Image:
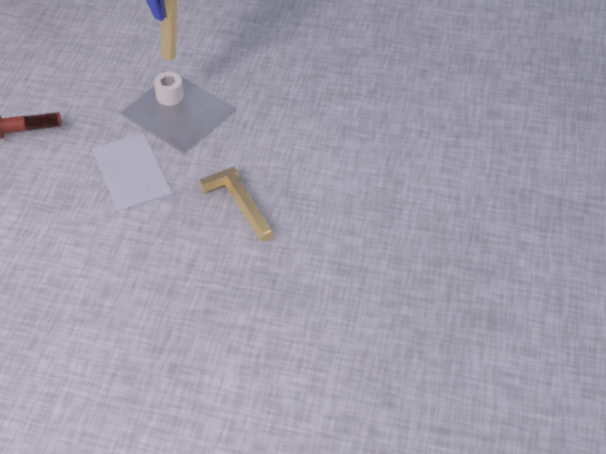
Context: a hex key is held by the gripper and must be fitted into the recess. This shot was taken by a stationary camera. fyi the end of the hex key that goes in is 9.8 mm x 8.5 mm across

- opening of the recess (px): (167, 81)
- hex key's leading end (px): (168, 56)
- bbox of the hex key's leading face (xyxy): [161, 52, 174, 60]
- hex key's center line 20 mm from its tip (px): (168, 28)
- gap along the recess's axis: 20.9 mm
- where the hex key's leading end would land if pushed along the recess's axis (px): (172, 82)

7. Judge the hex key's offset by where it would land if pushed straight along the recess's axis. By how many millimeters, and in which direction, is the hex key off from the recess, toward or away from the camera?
2.1 mm toward the camera

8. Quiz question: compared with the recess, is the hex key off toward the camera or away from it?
Toward it

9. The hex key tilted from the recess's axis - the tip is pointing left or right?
left

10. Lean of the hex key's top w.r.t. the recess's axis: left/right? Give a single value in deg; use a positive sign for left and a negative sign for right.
-8

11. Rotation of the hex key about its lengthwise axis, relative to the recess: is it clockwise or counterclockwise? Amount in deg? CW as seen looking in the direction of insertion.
Can't tell exactly from this view: probably between 21° clockwise and 8° counterclockwise. I'd look again from closer, or from another side.
